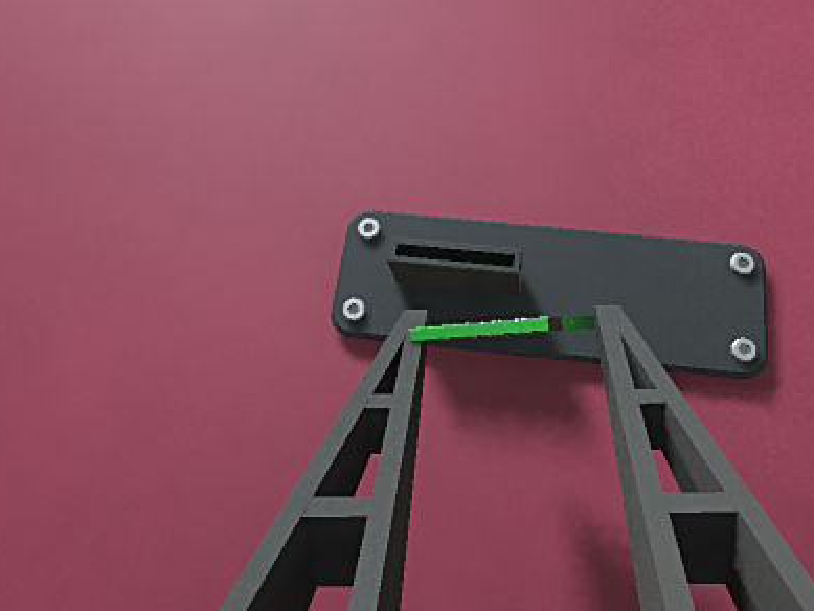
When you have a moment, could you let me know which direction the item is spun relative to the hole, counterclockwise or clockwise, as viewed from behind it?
Counterclockwise
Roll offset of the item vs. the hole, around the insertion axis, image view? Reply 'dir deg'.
ccw 7
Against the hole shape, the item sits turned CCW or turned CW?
CCW
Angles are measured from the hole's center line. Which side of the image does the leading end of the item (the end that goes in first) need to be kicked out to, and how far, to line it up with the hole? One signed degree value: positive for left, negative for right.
24°
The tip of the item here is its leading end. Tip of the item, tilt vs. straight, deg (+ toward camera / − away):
-16°
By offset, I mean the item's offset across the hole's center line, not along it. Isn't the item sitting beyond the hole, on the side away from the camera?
No
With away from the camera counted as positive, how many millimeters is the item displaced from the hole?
-17 mm
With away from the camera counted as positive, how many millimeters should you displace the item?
17 mm
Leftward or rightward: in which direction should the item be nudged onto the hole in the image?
Leftward
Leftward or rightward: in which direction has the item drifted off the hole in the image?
Rightward
